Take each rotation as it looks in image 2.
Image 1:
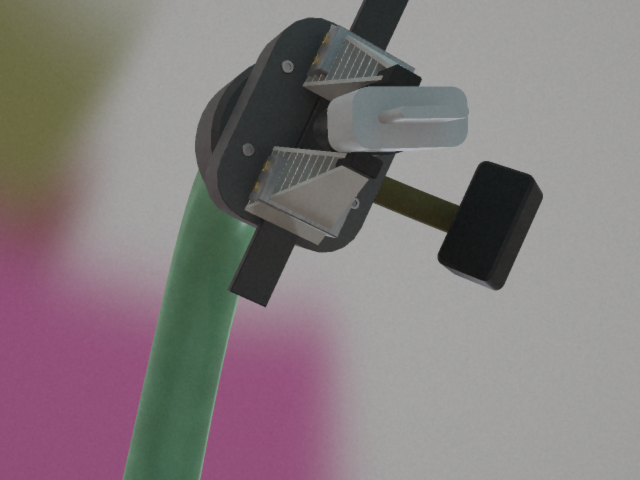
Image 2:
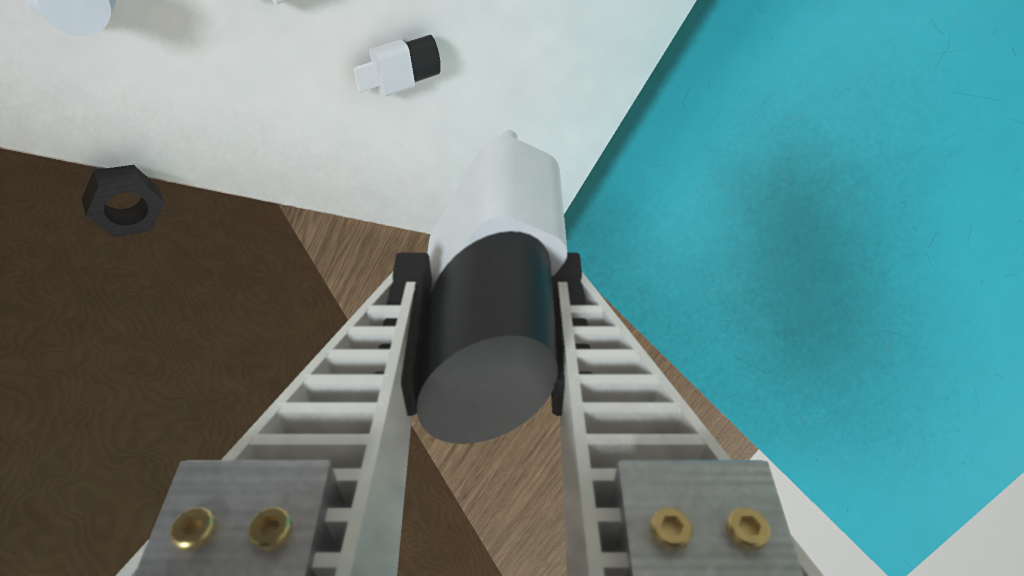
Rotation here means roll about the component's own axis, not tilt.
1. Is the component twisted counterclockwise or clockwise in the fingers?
Clockwise

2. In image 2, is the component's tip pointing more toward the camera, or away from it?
Away

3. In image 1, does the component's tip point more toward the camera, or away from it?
Toward
